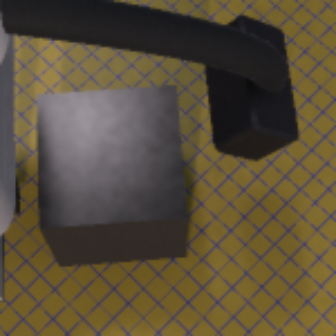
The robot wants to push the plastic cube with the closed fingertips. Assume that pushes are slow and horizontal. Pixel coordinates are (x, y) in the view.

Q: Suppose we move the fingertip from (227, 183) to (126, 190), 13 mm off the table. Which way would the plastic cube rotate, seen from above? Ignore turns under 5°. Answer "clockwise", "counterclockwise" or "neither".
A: neither

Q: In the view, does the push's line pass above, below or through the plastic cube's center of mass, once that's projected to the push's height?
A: Through it

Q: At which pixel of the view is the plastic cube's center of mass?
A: (115, 179)

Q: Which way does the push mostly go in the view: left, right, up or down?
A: left
